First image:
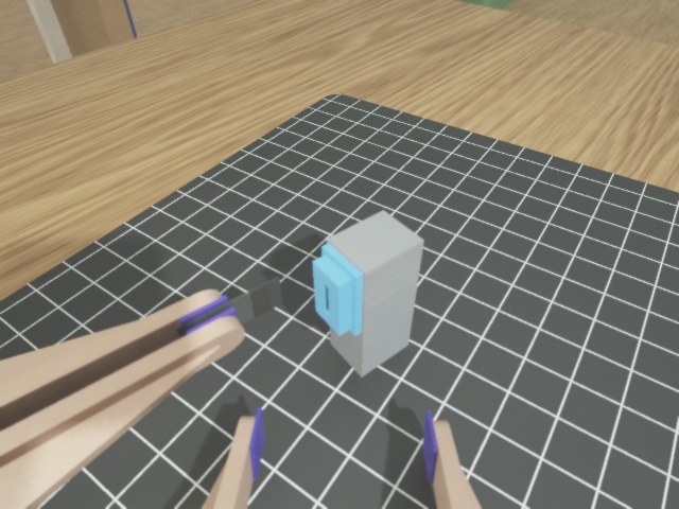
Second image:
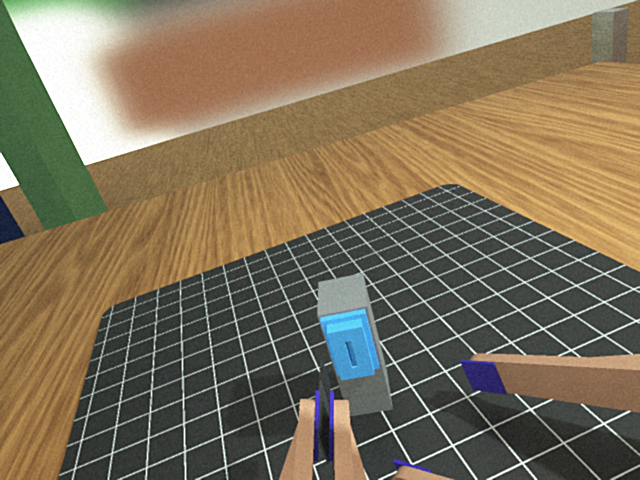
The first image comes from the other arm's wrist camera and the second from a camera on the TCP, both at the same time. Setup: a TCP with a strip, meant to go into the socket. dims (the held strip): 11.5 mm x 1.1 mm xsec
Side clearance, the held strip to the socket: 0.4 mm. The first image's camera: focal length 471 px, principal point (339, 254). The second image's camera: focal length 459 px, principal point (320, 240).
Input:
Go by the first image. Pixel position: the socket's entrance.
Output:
(326, 299)
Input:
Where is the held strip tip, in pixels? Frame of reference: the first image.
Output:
(280, 290)
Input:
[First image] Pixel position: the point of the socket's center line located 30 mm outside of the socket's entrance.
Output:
(242, 347)
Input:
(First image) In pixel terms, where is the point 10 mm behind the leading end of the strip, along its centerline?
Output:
(251, 304)
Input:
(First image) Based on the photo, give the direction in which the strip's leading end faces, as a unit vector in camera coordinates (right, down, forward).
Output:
[0.80, -0.40, 0.45]
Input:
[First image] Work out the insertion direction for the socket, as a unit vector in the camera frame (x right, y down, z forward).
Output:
[0.80, -0.42, 0.44]
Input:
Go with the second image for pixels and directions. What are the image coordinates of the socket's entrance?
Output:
(351, 354)
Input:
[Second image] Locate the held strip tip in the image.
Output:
(325, 371)
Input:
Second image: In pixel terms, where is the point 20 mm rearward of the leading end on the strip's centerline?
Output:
(324, 416)
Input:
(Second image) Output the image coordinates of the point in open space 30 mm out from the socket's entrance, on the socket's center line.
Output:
(355, 418)
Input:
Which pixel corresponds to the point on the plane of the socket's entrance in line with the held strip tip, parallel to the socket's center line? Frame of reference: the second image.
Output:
(325, 350)
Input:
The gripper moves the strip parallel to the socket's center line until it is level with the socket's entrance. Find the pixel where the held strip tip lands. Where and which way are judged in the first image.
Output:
(309, 274)
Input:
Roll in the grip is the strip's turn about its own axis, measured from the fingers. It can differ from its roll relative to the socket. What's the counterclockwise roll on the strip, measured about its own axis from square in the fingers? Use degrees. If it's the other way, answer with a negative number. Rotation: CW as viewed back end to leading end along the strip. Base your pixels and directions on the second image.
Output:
15.1
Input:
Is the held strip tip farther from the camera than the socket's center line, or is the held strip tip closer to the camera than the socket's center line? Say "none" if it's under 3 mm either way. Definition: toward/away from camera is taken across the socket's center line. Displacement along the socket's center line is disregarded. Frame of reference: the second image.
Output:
none
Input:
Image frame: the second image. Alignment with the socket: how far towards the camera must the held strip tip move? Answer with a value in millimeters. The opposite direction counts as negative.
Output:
-2.1
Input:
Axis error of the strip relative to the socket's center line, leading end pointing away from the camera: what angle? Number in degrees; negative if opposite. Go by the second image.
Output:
1.2
